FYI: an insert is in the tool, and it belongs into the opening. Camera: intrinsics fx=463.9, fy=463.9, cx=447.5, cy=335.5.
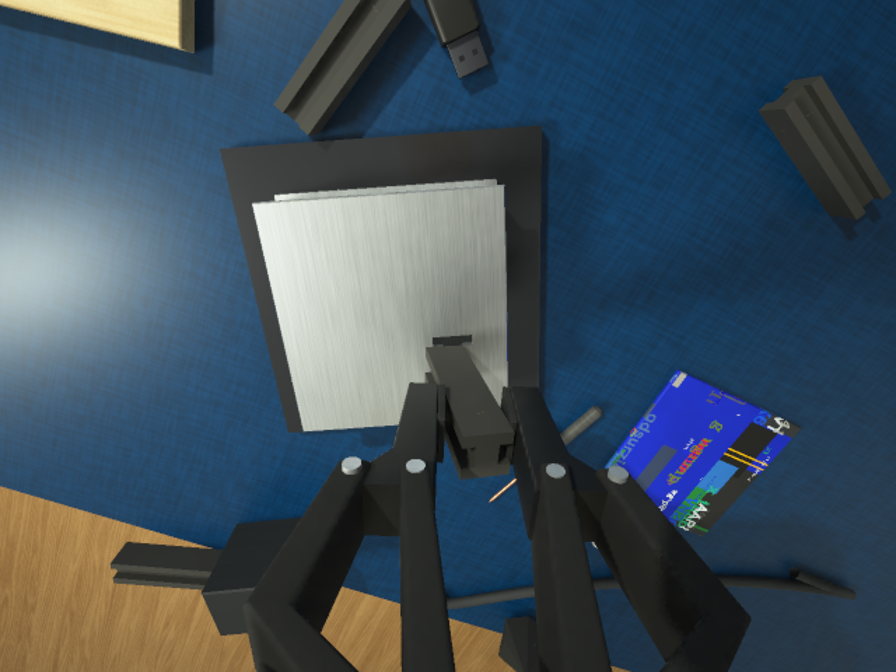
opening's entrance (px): [453, 354]
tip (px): [443, 363]
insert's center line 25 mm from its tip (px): [458, 395]
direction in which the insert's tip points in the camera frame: [-0.22, -0.40, 0.89]
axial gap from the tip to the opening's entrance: 3.1 mm
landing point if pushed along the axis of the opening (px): [443, 359]

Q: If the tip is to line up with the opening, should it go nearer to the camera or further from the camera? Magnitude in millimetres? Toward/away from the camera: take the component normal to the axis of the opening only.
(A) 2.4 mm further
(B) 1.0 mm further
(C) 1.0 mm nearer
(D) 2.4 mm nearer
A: D

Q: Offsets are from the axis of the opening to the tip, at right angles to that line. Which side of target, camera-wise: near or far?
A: Far.

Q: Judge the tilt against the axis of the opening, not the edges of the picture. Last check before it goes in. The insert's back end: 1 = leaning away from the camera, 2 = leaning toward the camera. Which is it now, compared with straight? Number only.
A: 1

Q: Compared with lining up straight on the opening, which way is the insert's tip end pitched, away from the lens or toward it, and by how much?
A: Toward the lens, 2°

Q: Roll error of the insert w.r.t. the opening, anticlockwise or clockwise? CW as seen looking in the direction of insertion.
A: clockwise

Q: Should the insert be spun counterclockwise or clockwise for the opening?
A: Counterclockwise

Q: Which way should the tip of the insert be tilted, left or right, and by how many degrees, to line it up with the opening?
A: Right, 11 degrees

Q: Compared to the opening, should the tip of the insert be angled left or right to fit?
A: Right.
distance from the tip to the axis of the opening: 4.7 mm
